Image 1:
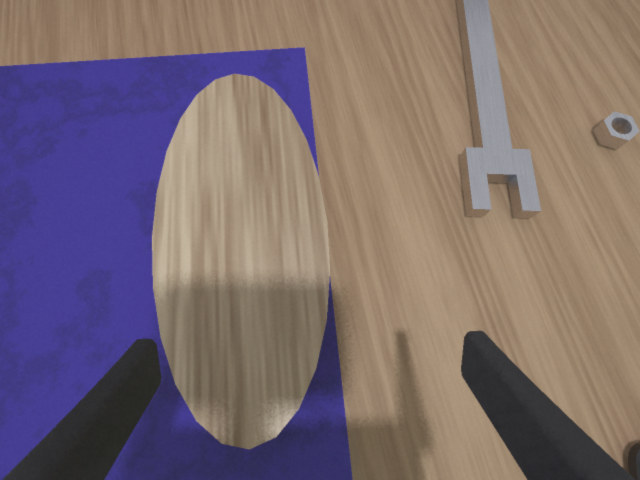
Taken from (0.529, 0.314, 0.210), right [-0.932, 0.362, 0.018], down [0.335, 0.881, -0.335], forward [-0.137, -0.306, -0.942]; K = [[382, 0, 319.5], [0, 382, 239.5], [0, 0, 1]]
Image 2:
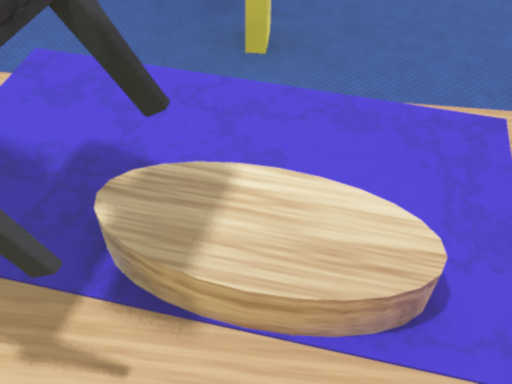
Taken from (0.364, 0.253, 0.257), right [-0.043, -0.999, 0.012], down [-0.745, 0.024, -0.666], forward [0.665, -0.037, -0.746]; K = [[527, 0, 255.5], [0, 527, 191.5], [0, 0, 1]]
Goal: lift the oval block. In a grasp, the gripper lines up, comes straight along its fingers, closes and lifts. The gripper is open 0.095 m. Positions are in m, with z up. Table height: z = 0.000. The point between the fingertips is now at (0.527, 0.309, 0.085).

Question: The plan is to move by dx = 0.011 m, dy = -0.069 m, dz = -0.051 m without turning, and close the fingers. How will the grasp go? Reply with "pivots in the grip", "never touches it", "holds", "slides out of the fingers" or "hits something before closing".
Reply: holds
